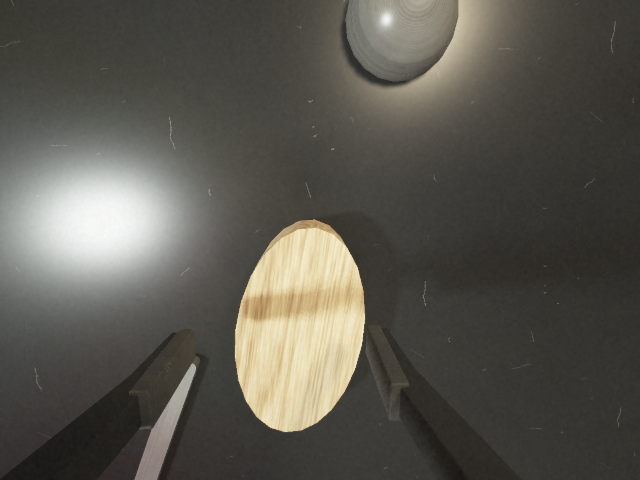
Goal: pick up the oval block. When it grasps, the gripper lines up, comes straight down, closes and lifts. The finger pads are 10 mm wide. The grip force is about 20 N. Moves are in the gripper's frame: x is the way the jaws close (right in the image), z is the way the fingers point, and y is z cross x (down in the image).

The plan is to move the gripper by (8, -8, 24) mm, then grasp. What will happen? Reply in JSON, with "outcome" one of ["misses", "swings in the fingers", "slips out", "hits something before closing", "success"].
{"outcome": "misses"}
